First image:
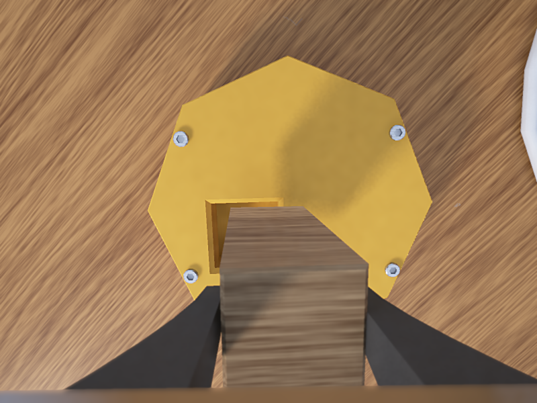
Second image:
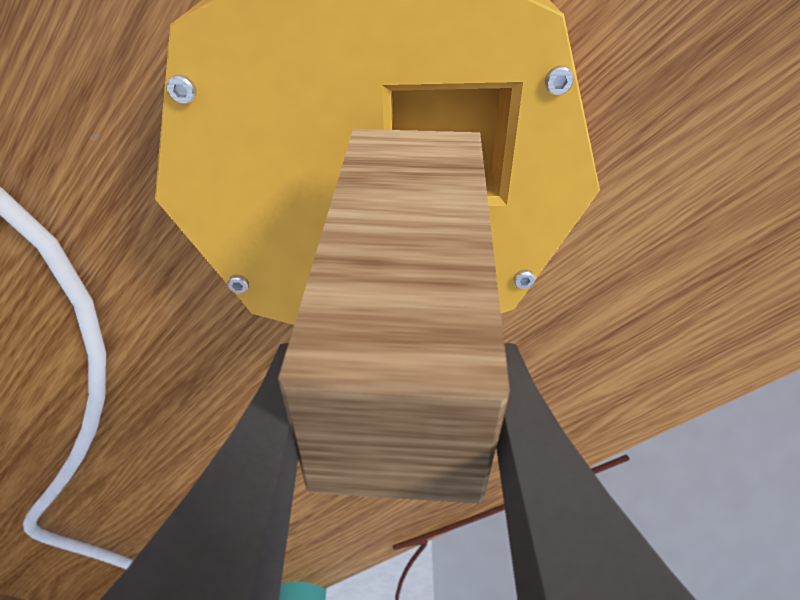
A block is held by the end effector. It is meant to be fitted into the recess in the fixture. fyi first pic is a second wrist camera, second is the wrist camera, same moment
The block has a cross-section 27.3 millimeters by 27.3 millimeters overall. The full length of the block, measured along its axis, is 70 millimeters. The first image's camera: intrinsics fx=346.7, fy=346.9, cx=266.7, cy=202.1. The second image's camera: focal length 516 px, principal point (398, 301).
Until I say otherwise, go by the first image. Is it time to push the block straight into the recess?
Not yet. Tilt the block's back end 4° left and 2° to the far side, pivoting on its tip. Move the block 8.8 mm left and 2.8 mm to the far side. Then guide it straight in.
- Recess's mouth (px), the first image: (245, 236)
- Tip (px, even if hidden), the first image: (267, 241)
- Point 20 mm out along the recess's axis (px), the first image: (243, 251)
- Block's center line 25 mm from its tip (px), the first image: (273, 262)
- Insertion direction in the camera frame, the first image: [-0.01, -0.18, 0.98]
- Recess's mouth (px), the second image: (449, 150)
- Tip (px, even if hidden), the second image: (415, 185)
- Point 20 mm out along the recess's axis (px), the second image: (456, 189)
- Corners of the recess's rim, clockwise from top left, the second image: (390, 93), (513, 90), (500, 199), (394, 201)
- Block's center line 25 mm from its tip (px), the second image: (409, 249)
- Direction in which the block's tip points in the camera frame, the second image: [0.07, -0.68, 0.73]
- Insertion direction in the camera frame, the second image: [0.00, -0.66, 0.75]
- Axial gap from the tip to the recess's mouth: 14.4 mm
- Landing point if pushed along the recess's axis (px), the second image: (413, 157)
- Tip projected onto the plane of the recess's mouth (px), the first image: (266, 231)
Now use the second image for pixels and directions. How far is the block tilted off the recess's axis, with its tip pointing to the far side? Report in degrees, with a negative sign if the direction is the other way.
-1
